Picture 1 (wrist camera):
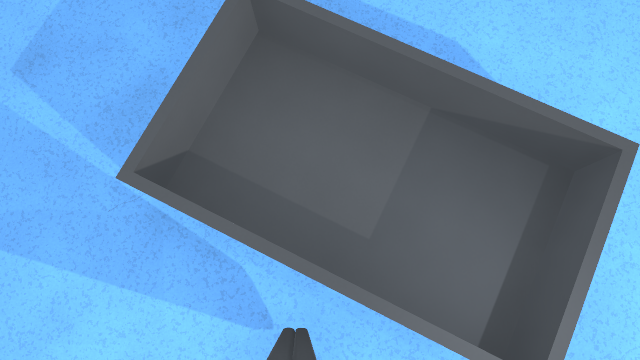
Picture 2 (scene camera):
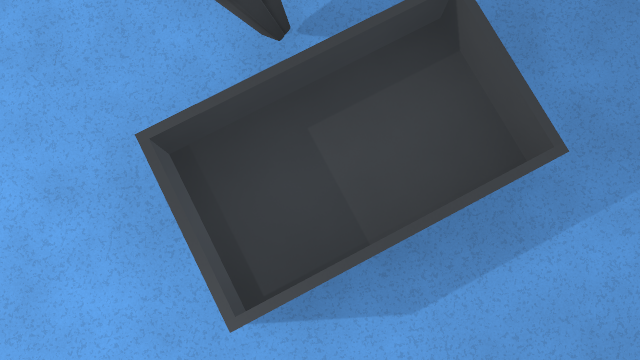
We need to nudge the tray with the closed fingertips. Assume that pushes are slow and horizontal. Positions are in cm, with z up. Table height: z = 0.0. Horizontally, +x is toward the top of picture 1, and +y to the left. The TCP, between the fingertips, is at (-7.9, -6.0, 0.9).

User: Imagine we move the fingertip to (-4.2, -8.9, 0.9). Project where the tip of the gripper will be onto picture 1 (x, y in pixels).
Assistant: (382, 227)

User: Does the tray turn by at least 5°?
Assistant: Yes
